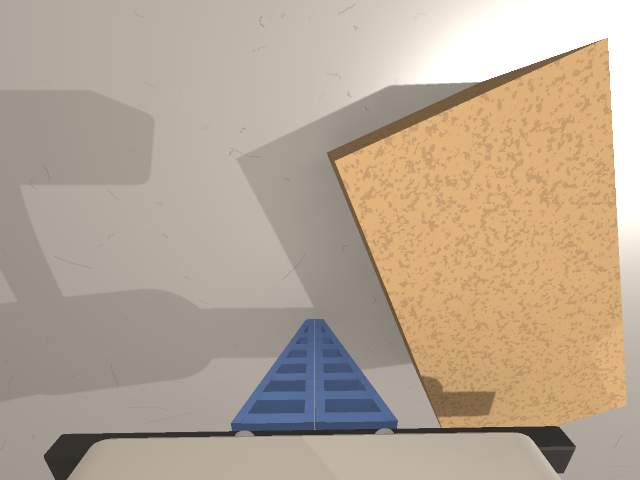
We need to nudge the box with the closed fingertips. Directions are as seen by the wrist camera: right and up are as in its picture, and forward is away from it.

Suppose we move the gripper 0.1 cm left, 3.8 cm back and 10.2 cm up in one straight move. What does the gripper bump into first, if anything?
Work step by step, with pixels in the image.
Path of the gripper's tip: (314, 327) to (310, 26)
Height above the table: 0.6 cm to 0.6 cm
After 3.7 cm, a finger hits the box at (381, 276).
Answer: The box
